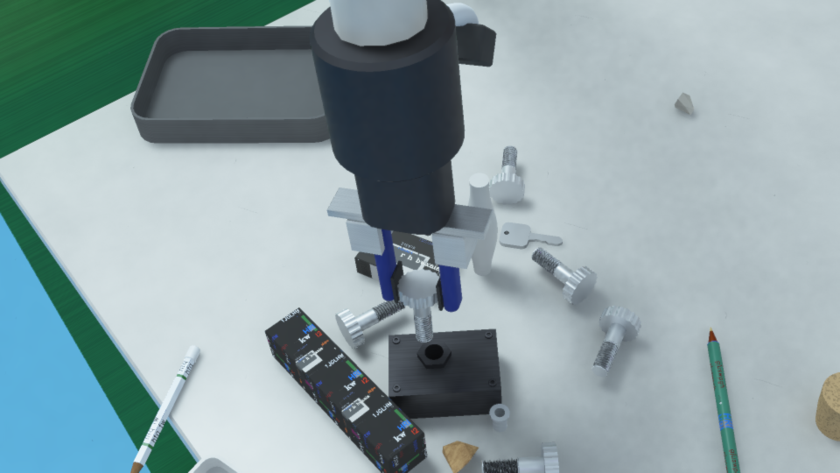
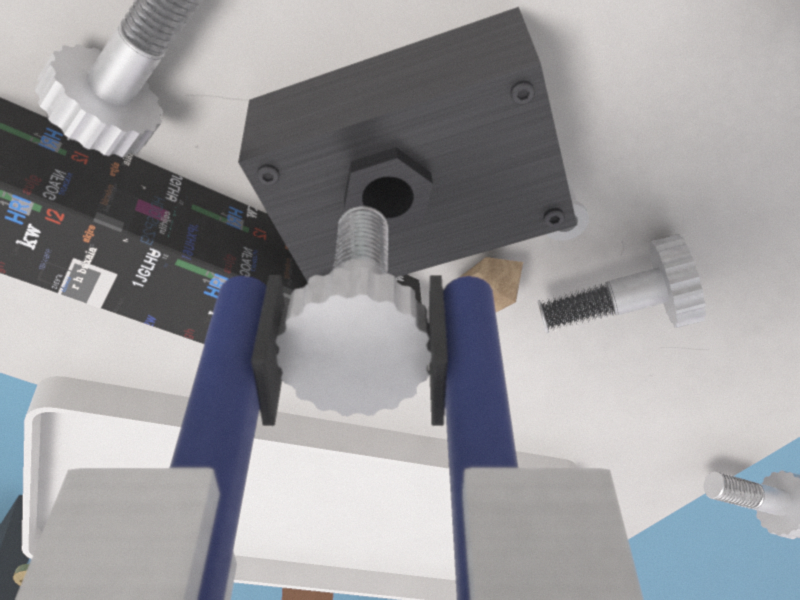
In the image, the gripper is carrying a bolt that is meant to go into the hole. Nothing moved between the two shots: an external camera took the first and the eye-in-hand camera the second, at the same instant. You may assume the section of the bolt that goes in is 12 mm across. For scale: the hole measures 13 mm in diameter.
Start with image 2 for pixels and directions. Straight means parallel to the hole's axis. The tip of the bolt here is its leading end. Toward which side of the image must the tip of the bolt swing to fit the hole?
Left

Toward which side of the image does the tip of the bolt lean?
Right

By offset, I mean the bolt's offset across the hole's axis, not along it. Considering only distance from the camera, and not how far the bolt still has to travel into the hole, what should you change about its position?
Move it farther from the camera

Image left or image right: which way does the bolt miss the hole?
Image left

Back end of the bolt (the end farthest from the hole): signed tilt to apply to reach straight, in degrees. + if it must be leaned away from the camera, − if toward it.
9°
